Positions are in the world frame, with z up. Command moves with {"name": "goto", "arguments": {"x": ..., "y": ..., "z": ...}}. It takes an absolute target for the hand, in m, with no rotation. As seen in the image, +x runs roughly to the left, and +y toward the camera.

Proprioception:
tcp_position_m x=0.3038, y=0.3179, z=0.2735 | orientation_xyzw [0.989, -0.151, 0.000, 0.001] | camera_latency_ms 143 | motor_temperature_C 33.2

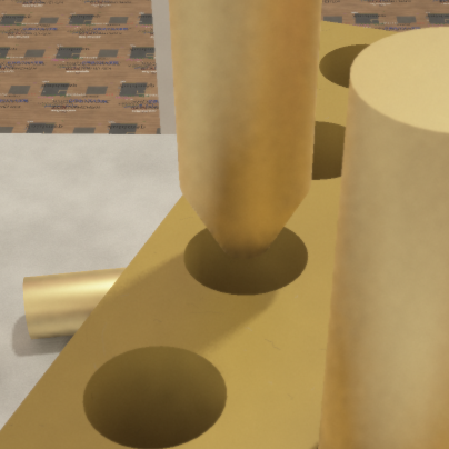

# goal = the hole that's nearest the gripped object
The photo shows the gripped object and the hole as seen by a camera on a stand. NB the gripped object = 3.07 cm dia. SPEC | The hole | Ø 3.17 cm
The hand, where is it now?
x=0.3038, y=0.3179, z=0.2735
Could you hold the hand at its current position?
{"name": "goto", "arguments": {"x": 0.3038, "y": 0.3179, "z": 0.2735}}
